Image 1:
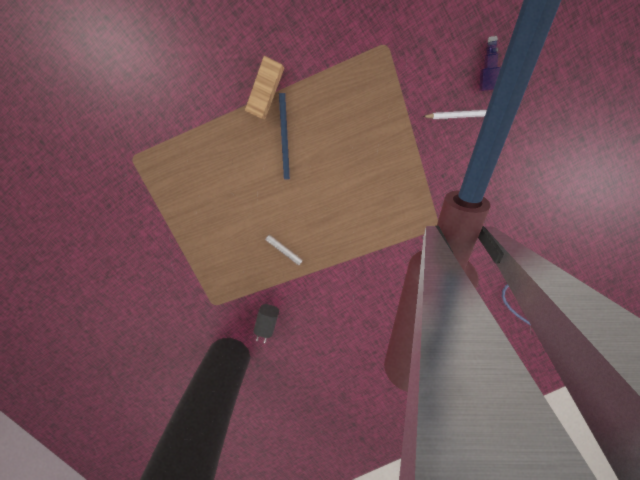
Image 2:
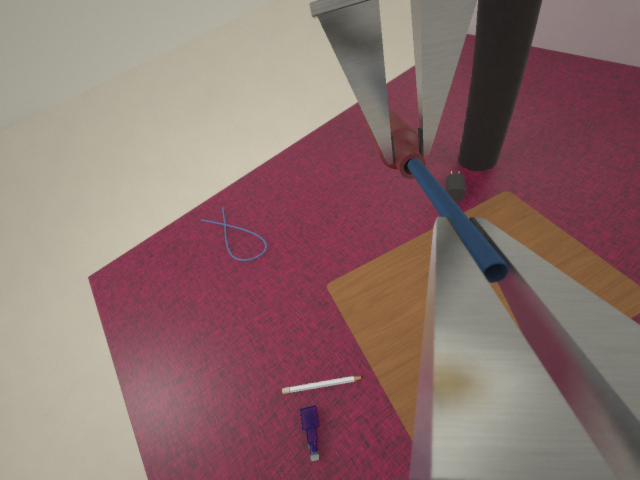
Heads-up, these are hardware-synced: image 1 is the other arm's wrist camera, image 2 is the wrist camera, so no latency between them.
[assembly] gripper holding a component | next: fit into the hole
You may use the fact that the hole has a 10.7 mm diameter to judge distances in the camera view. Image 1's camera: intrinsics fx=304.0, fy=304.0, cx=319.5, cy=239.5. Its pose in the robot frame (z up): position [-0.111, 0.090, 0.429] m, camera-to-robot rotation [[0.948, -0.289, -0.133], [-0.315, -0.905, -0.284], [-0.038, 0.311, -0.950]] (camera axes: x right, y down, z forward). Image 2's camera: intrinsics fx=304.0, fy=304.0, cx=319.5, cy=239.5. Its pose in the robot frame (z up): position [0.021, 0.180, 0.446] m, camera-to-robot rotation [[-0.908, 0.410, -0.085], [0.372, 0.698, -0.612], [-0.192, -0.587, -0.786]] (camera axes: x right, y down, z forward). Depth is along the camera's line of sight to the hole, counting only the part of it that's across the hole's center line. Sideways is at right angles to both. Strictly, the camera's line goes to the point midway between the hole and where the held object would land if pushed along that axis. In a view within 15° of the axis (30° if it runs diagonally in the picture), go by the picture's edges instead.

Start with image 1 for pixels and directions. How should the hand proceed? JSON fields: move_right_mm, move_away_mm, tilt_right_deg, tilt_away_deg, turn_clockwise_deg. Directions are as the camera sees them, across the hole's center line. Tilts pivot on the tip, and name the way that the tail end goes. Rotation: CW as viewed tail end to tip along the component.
{"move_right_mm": -0.4, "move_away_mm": 2.1, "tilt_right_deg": 0, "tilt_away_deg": 0, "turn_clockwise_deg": 0}

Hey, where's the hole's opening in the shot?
[467, 200]

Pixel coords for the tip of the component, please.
[470, 196]

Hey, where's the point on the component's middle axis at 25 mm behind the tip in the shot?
[494, 130]

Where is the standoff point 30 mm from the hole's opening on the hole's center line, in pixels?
[495, 121]

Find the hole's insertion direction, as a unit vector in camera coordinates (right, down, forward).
[0.00, 0.78, 0.62]

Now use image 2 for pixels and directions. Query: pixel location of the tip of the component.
[414, 164]

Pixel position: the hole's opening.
[412, 166]

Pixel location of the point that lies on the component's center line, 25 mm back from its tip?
[425, 179]

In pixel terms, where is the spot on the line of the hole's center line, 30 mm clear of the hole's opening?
[425, 184]

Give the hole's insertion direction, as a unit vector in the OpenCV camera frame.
[0.02, -0.54, 0.84]

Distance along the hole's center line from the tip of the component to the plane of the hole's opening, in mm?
3.0 mm

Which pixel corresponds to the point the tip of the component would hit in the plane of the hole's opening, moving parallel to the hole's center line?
[413, 163]

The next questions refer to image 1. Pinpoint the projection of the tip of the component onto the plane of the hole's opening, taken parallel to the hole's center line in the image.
[467, 203]

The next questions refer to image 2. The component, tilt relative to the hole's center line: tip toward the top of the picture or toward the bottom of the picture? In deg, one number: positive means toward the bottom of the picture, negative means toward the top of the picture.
1
